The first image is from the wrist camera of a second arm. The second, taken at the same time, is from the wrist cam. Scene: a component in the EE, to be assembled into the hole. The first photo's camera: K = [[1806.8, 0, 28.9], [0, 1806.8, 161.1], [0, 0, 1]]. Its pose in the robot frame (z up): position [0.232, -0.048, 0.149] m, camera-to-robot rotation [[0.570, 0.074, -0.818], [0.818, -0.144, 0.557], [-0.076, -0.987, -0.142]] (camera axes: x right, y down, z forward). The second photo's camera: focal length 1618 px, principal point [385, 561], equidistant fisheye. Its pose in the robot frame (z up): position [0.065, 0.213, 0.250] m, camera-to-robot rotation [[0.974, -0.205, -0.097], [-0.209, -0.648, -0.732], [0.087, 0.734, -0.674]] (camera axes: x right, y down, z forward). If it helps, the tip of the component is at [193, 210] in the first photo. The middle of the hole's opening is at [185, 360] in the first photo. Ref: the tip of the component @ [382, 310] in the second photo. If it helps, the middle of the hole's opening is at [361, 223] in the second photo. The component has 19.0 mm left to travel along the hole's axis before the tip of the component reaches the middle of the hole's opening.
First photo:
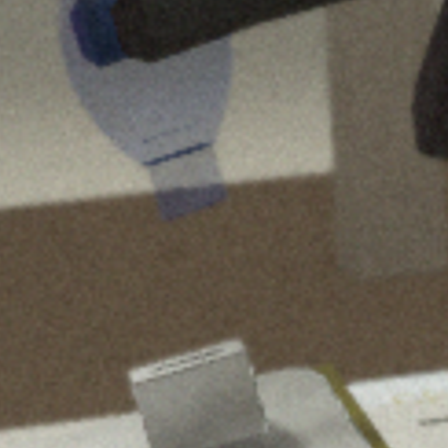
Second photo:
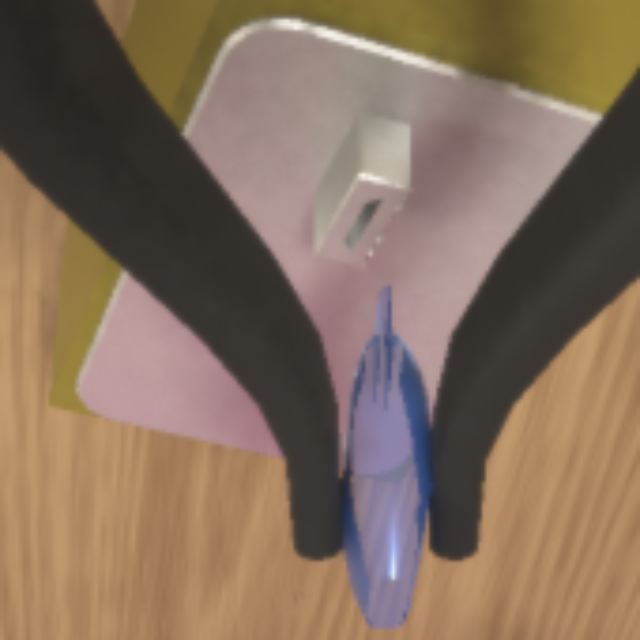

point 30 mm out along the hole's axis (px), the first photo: [120, 144]
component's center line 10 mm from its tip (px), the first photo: [173, 136]
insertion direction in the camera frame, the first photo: [0.29, 0.95, 0.14]
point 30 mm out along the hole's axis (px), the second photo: [359, 421]
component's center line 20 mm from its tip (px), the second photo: [384, 455]
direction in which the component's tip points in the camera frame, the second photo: [-0.02, -0.85, 0.53]
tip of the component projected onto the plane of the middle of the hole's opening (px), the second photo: [381, 189]
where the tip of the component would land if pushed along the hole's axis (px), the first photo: [233, 346]
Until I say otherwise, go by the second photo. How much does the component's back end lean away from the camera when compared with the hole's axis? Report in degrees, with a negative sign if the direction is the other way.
-1
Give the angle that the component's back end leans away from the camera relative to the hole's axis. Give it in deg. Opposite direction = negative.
-1
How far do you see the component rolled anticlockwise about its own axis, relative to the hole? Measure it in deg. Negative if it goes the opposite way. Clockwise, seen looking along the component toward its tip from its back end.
18
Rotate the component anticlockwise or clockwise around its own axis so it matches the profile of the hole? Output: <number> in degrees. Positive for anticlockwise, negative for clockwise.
-18
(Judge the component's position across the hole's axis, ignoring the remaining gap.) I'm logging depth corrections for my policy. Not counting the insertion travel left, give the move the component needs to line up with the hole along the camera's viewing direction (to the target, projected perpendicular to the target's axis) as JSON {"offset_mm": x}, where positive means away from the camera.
{"offset_mm": 6.1}
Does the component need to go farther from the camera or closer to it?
Farther from the camera, by 6.1 mm.
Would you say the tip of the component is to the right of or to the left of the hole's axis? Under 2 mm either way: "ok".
right
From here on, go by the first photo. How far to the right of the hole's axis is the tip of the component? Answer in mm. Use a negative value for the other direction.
6.6
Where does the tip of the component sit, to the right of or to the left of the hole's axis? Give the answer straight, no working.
right
